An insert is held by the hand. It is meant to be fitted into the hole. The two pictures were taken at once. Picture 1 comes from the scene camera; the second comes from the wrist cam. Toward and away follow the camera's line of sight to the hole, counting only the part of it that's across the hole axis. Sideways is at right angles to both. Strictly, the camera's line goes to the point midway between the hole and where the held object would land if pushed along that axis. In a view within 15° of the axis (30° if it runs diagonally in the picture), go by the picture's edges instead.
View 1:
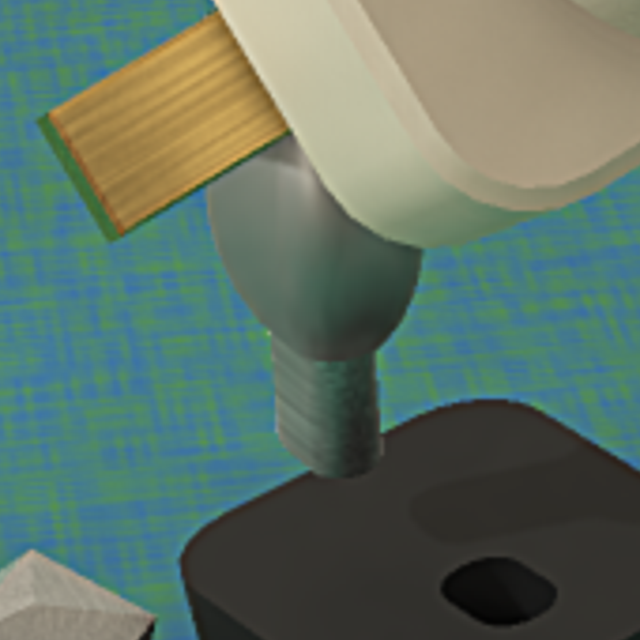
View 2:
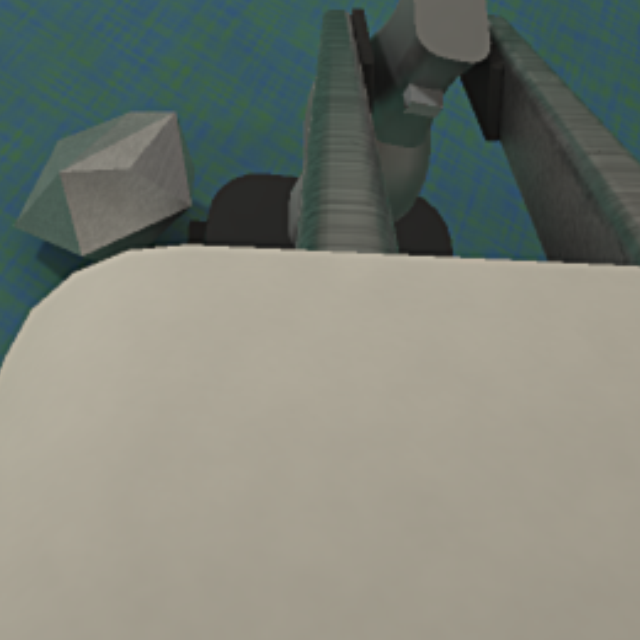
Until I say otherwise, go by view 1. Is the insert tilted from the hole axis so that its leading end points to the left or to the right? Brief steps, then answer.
Leading end at (329, 448)
30 mm back along its center line: (314, 229)
If it were straight, that would be at (274, 231)
The difference has a component of 39.2 px to the right
At about 8.56 px/mm, that's 39.2 / 8.56 = 4.6 mm
Its rear end leans asin(4.6 / 30) = 9° that way, so its leading end points to the left
So: Left
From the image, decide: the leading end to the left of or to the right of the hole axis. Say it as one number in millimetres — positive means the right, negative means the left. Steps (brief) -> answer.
Leading end at (329, 448), hole at (498, 591)
Gap along the axis ≈ 12.5 mm
Pushed straight in, it lands at (352, 536)
Its miss has a component of 128.7 px to the left
Scale that way ≈ 8.43 px/mm
Offset = 128.7 / 8.43 = 15.3 mm
So: -15.3
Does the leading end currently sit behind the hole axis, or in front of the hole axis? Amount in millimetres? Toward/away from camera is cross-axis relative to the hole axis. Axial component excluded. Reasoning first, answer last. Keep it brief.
View 1: leading end at (329, 448), hole at (498, 591)
View 2: leading end at (311, 219), hole at (330, 381)
Let g be the gap along the axis, d the offset away from view 1's camera, and s the offset to the right in view 1
s ≈ -15.3 mm
In view 1 it looks 21.3 mm out along the axis: 0.86 g + 0.52 d + 0.01 s = 21.3
In view 2 it looks 24.7 mm out along the axis: 0.45 g + 0.89 d - 0.05 s = 24.7
Solving: g = 12.5 mm, d = 20.6 mm
So: 20.6 mm behind
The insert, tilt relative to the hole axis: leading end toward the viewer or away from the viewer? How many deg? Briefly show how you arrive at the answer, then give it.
If it were straight, the insert would be seen about 61° from end-on
It's seen about 58° from end-on
Its rear end leans 61 - 58 = 3° toward the viewer, so its leading end points away from the viewer
So: 3 degrees away
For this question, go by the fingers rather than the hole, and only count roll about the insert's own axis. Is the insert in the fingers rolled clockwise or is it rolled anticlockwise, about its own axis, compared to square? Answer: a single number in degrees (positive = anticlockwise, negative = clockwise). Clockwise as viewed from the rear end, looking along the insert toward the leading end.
-1
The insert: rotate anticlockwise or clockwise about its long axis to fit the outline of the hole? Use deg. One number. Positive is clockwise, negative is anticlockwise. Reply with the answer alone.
-1
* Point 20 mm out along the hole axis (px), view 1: (463, 446)
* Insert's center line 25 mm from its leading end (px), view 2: (350, 157)
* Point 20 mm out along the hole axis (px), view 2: (350, 328)
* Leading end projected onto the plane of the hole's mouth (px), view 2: (301, 253)
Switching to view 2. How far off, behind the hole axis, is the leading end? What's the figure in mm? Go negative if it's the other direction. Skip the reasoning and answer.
+22.2
